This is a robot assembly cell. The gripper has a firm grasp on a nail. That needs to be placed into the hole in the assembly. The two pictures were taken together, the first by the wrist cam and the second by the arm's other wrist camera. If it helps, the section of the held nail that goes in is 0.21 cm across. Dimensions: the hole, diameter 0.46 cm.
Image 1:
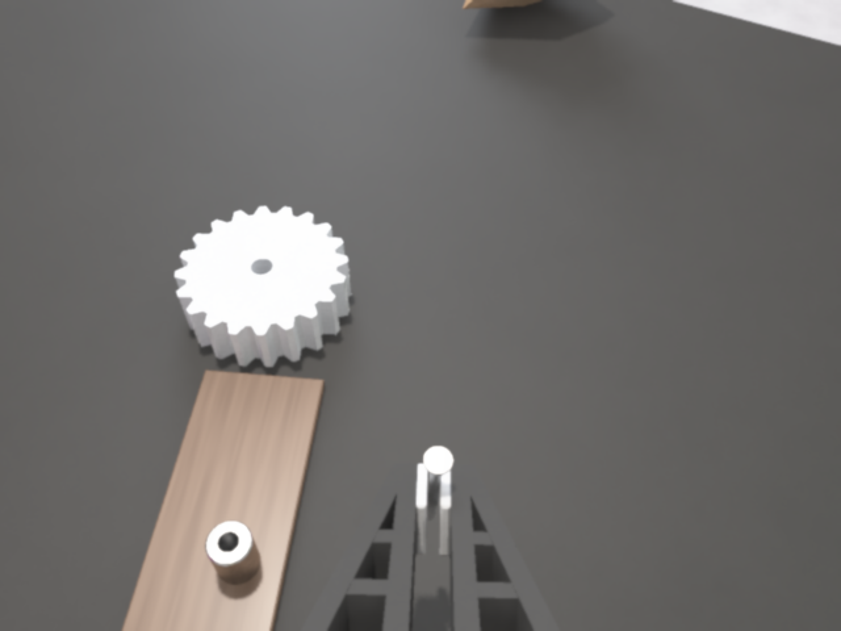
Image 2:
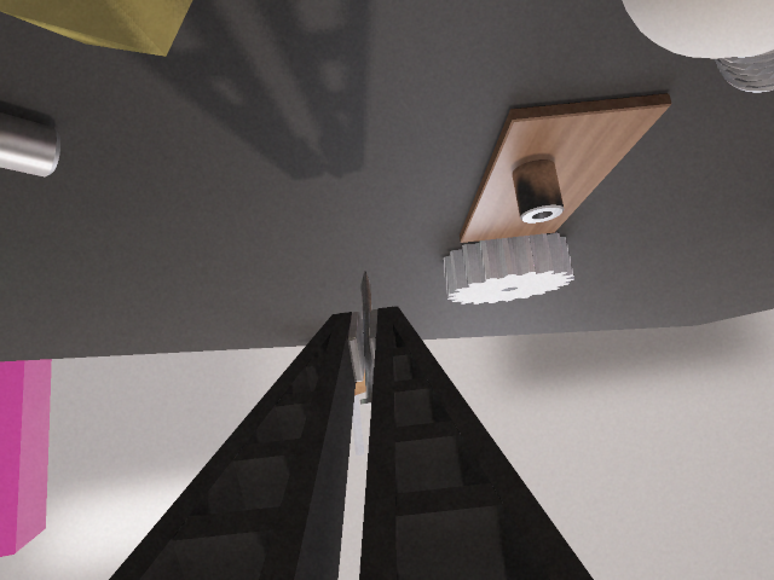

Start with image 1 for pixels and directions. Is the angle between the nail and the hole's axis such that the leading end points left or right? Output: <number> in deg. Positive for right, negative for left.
-1.1

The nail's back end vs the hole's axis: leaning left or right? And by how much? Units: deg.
right, 1.1°

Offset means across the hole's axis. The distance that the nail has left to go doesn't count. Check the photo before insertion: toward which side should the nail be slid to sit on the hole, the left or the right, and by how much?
The left, 39 mm

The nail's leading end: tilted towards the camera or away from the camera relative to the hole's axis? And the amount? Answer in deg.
away, 5.7°
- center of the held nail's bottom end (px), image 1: (429, 520)
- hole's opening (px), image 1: (228, 542)
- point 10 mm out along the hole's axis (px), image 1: (218, 521)
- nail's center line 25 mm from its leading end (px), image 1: (436, 470)
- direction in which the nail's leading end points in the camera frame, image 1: [-0.03, 0.55, 0.84]
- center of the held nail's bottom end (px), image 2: (365, 271)
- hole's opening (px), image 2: (542, 215)
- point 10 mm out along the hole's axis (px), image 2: (550, 258)
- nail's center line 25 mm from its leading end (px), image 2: (370, 382)
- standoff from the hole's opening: 7 mm
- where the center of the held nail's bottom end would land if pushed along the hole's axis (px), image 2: (362, 243)
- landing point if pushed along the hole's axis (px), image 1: (429, 533)
